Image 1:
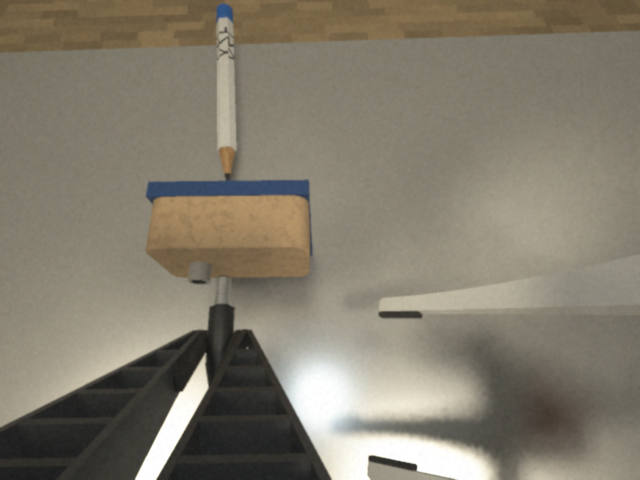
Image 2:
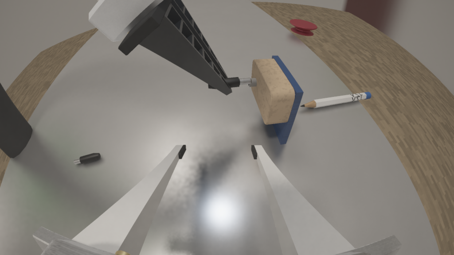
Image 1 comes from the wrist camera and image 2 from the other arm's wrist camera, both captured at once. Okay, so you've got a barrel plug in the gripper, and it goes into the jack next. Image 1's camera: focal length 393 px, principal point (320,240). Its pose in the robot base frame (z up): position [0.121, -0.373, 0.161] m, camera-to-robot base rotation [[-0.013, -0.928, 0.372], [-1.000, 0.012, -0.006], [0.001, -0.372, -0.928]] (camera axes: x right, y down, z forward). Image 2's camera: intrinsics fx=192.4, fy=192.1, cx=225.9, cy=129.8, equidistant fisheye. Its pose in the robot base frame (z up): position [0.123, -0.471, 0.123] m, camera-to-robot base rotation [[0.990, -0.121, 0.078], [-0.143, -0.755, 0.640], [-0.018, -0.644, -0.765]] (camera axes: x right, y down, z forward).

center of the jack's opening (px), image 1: (199,281)
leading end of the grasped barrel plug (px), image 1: (223,276)
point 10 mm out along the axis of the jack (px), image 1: (196,307)
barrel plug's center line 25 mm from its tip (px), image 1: (219,349)
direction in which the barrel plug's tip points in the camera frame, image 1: [-0.04, -0.93, 0.38]
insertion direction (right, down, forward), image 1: [-0.01, -0.93, 0.37]
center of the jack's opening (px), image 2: (248,82)
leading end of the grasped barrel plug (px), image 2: (251,80)
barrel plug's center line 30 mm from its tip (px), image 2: (216,84)
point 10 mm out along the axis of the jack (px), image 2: (238,83)
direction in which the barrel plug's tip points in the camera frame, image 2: [0.99, -0.14, 0.10]
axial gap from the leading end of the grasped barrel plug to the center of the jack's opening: 1.4 mm
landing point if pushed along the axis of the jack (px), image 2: (252,80)
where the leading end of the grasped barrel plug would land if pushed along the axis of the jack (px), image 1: (224,273)

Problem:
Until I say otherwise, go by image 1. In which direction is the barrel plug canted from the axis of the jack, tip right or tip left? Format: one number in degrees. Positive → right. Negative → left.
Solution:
-1.2

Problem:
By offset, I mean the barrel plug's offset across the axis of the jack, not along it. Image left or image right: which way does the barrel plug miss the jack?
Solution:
Image right

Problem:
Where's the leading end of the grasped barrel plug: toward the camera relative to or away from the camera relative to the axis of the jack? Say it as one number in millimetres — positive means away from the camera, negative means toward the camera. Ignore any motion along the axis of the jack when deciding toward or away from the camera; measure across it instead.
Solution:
-13.6
